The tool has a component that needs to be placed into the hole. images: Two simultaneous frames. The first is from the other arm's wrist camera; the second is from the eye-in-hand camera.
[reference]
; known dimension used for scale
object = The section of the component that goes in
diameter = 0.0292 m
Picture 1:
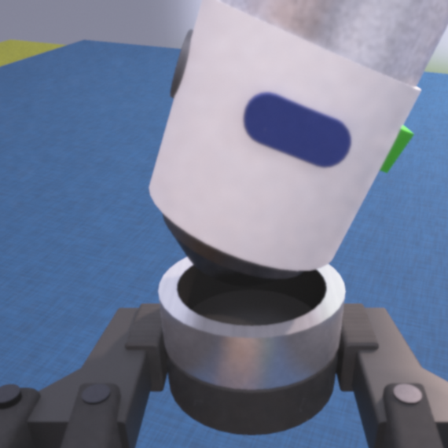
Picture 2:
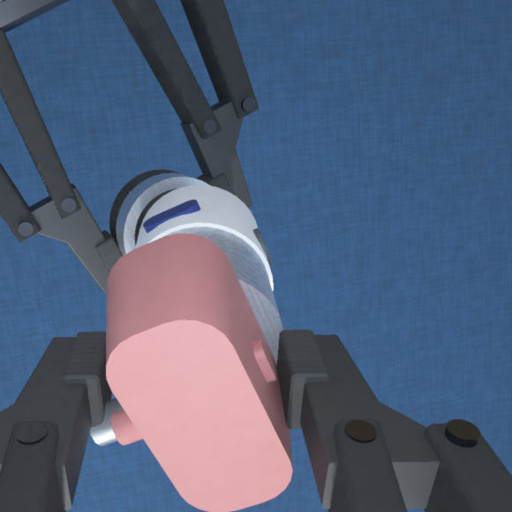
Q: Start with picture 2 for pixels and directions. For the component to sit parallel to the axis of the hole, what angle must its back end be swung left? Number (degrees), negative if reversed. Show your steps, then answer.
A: Tip at (198, 231)
50 mm back along its center line: (200, 308)
If it were straight, that would be at (270, 274)
The difference has a component of 63.7 px left
At about 3.95 px/mm, that's 63.7 / 3.95 = 16.1 mm
Its back end leans asin(16.1 / 50) = 19° that way, so its tip points right
Answer: -19
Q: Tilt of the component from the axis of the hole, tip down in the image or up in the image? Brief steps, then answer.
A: Tip at (198, 231)
50 mm back along its center line: (200, 308)
If it were straight, that would be at (270, 274)
The difference has a component of 31.5 px down in the image
At about 4.04 px/mm, that's 31.5 / 4.04 = 7.8 mm
Its back end leans asin(7.8 / 50) = 9° that way, so its tip points up in the image
Answer: Up
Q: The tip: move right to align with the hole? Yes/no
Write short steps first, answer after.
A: Tip at (198, 231), hole at (180, 235)
Gap along the axis ≈ 4.7 mm
Pushed straight in, it lands at (193, 228)
Its miss has a component of 13.6 px right
Scale that way ≈ 2.93 px/mm
Offset = 13.6 / 2.93 = 4.6 mm
Answer: No
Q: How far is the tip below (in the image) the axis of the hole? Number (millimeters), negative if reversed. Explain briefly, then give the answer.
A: Tip at (198, 231), hole at (180, 235)
Gap along the axis ≈ 4.7 mm
Pushed straight in, it lands at (193, 228)
Its miss has a component of 5.8 px up in the image
Scale that way ≈ 3.04 px/mm
Offset = 5.8 / 3.04 = 1.9 mm
Answer: -1.9
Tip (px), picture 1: (226, 261)
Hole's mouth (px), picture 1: (251, 283)
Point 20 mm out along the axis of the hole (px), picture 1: (251, 186)
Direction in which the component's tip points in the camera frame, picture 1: [-0.36, 0.80, 0.48]
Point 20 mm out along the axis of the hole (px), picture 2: (201, 249)
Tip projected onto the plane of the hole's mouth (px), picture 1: (227, 282)
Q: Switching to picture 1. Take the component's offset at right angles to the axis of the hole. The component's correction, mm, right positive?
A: 5.0 mm
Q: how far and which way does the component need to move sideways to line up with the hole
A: 5.0 mm right
